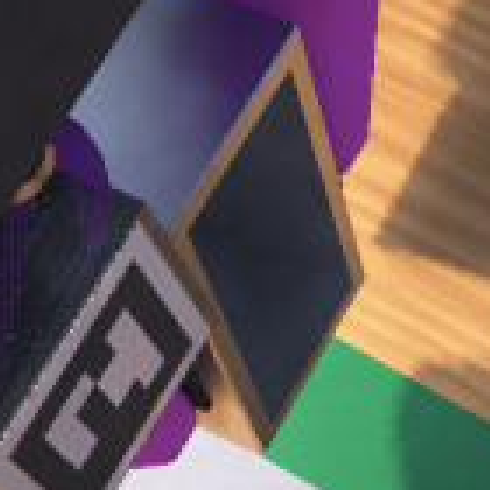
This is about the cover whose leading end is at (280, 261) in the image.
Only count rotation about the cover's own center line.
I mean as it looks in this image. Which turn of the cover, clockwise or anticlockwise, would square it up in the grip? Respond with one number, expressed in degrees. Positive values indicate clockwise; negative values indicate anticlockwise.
-5
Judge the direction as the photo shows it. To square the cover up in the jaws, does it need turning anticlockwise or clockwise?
anticlockwise
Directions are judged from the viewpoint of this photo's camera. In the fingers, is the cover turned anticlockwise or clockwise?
clockwise
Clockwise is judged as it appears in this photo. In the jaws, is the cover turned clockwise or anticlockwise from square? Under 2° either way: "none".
clockwise
